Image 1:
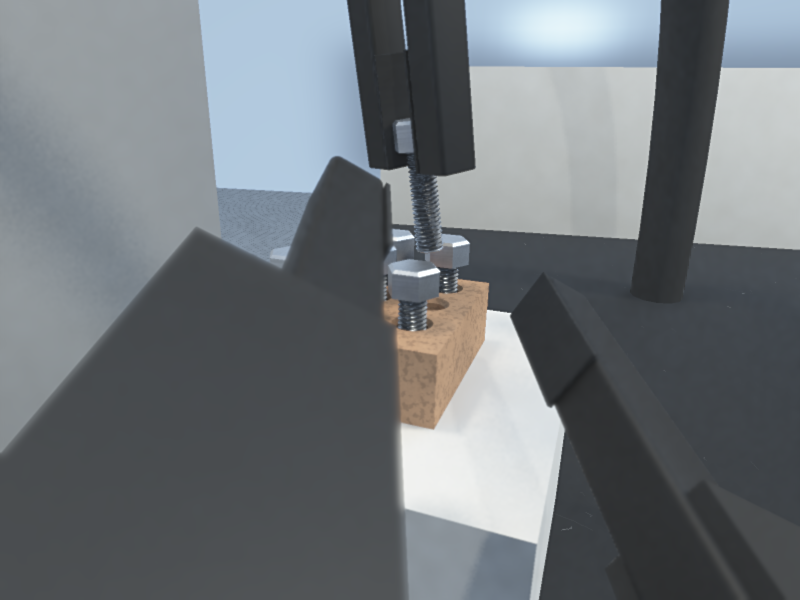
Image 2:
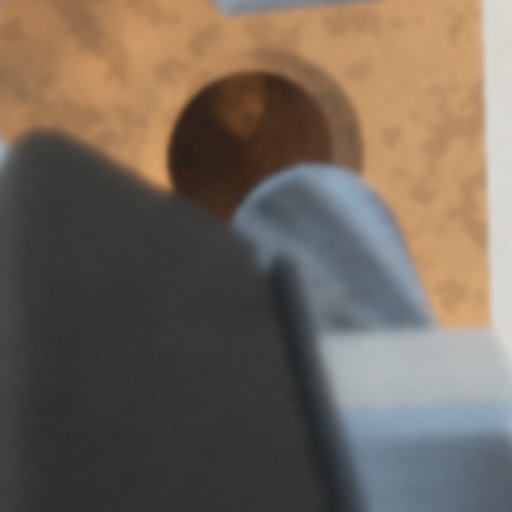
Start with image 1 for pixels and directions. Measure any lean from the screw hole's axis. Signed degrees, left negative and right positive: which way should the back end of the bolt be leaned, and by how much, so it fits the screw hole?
+7°
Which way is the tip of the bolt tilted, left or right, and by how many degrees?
Right, 7 degrees
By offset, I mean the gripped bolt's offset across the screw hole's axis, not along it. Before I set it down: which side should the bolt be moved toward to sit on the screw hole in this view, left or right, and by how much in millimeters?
Right, 0.8 millimeters
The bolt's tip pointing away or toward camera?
away
